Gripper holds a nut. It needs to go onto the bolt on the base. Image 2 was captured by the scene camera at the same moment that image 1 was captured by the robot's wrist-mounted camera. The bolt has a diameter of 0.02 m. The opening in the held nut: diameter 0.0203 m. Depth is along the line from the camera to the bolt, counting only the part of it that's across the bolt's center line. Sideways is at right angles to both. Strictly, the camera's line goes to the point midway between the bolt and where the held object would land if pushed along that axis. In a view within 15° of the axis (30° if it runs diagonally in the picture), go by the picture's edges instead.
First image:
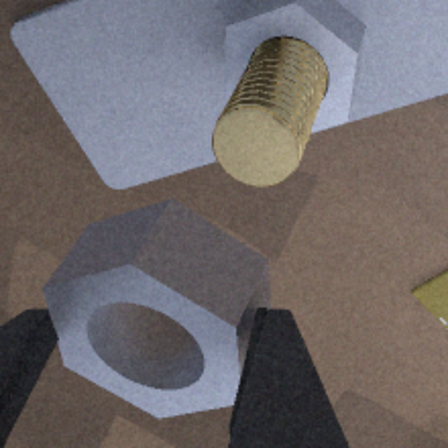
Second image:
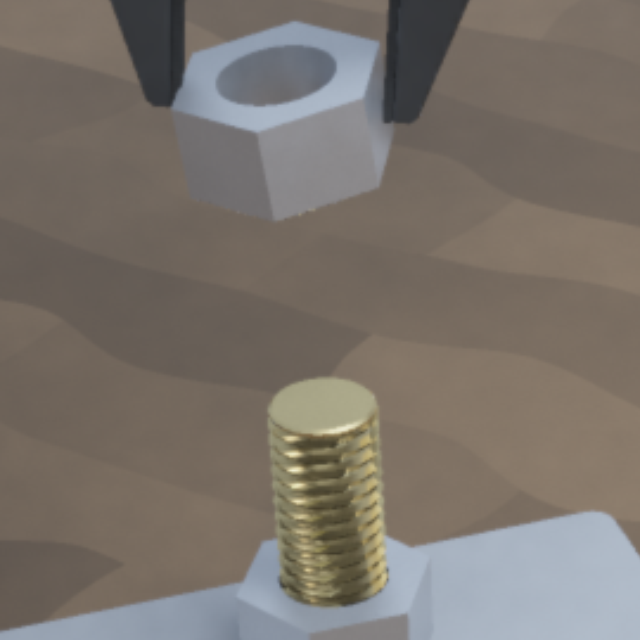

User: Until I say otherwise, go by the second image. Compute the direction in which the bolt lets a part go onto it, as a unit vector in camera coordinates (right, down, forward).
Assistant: [0.04, 0.82, 0.57]
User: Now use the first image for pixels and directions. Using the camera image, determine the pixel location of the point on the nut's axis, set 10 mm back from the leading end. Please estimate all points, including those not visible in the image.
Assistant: [162, 319]
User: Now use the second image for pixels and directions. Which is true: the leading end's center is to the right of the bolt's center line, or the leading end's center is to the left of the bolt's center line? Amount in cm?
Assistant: Left, 0.22 cm
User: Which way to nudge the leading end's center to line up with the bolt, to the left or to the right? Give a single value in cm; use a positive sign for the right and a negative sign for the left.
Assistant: 0.22
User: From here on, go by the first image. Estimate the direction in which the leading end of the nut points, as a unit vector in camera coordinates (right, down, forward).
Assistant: [0.21, -0.69, 0.69]
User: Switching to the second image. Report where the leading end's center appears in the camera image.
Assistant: [293, 165]
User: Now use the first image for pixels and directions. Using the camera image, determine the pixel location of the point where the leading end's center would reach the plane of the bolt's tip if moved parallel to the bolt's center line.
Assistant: [245, 149]
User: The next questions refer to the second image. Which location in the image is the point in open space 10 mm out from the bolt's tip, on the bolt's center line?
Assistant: [319, 354]
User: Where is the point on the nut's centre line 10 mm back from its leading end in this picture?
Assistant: [283, 112]
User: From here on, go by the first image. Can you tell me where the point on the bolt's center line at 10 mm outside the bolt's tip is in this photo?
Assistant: [243, 174]
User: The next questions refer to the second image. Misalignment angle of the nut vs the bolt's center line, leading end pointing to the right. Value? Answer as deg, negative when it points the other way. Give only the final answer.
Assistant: 6.0
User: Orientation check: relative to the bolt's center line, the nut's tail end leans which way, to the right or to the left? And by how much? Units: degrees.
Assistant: Left, 6.0 deg
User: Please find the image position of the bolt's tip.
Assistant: [322, 403]
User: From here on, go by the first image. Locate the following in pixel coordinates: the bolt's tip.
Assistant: [254, 150]
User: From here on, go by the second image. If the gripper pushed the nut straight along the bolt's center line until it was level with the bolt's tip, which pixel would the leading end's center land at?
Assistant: [310, 404]
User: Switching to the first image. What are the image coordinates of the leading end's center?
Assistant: [183, 280]
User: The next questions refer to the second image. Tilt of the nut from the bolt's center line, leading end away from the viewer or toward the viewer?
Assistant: Away
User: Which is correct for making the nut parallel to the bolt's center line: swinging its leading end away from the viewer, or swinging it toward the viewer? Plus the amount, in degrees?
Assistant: Toward, 3.4 deg
